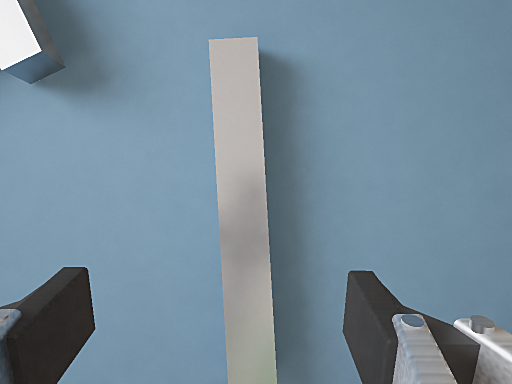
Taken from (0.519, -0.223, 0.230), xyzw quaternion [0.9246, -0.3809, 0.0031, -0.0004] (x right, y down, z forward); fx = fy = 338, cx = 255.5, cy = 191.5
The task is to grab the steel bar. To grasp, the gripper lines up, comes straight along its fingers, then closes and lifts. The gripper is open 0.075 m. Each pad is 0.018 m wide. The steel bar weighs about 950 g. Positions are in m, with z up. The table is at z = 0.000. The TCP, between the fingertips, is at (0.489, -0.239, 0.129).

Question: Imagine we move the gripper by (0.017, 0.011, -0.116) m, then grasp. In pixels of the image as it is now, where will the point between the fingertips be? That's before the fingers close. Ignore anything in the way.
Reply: (245, 212)

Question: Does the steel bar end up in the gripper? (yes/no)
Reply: yes
